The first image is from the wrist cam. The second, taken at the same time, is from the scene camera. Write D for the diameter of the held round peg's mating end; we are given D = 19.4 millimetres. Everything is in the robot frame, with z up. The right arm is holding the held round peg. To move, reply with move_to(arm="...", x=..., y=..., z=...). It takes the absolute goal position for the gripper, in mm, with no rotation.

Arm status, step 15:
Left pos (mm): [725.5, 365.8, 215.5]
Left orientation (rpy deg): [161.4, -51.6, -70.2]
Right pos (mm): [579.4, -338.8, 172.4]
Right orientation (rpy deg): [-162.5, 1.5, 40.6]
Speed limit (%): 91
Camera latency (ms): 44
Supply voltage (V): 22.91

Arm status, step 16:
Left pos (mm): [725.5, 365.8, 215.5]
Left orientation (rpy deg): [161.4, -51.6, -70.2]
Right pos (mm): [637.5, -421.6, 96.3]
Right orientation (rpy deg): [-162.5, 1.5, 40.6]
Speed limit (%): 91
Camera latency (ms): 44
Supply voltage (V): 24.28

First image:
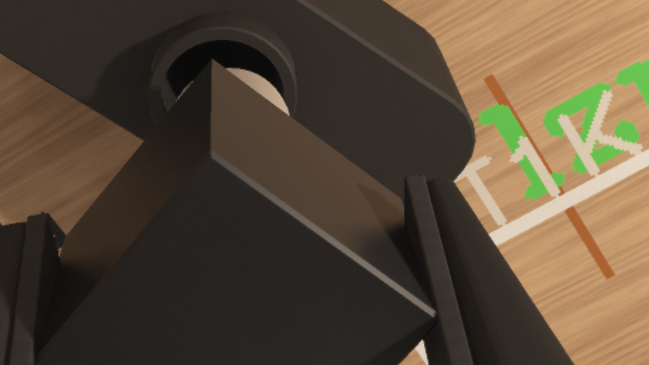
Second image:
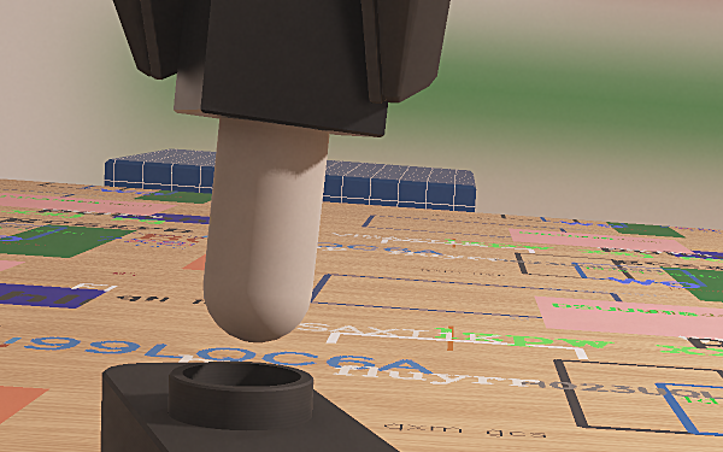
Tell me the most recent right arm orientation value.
[-162.5, 1.5, 40.6]
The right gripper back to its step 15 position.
move_to(arm="right", x=579.4, y=-338.8, z=172.4)
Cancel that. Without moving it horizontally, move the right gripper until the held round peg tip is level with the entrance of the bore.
move_to(arm="right", x=637.5, y=-421.6, z=90.1)
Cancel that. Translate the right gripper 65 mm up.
move_to(arm="right", x=637.5, y=-421.6, z=161.3)
